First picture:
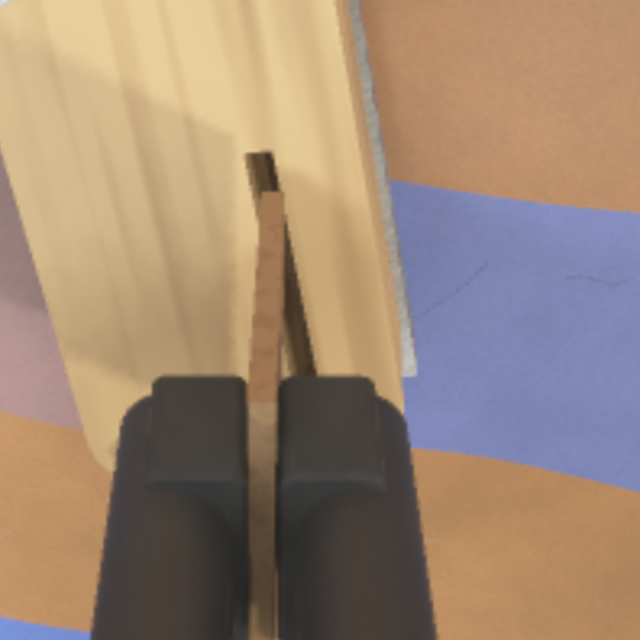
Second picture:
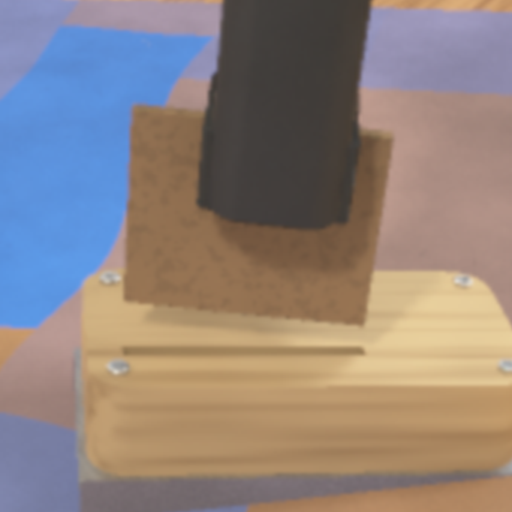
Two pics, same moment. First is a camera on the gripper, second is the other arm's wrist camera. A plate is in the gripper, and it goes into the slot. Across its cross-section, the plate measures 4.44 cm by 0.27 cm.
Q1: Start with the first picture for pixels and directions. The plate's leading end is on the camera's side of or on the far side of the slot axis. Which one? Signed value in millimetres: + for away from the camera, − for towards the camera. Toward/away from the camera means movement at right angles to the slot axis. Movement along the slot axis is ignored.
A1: 0.9
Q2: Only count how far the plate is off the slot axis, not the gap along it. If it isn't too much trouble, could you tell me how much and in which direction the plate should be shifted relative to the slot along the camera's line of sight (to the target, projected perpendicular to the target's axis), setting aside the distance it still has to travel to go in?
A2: 0.9 mm toward the camera
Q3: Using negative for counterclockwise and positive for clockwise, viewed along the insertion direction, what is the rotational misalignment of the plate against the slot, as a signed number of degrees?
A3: +10°
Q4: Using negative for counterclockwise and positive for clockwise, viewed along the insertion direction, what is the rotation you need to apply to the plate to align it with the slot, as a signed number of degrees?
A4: -10°
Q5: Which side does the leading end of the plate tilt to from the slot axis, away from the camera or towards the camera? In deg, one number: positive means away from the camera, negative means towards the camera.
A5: 1
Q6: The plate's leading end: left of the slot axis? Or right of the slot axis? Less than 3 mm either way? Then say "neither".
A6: neither
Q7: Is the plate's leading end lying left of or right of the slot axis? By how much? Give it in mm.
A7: left, 1.5 mm
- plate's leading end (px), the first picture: (272, 341)
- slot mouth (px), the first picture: (288, 300)
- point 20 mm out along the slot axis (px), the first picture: (278, 405)
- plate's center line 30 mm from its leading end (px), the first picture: (264, 520)
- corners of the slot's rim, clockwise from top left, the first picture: (243, 153), (272, 150), (328, 431), (301, 433)
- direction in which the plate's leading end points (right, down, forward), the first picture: [0.05, -0.42, 0.91]
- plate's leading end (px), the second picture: (244, 310)
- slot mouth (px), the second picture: (245, 350)
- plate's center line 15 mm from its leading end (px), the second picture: (251, 238)
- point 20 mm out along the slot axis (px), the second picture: (253, 254)
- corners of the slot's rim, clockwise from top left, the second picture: (122, 345), (362, 345), (366, 355), (123, 356)
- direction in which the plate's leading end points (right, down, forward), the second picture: [-0.11, 0.81, 0.57]
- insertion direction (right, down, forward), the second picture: [-0.09, 0.83, 0.55]
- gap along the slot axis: 7.5 mm
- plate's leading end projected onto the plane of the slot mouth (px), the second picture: (241, 346)
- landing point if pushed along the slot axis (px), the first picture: (276, 304)
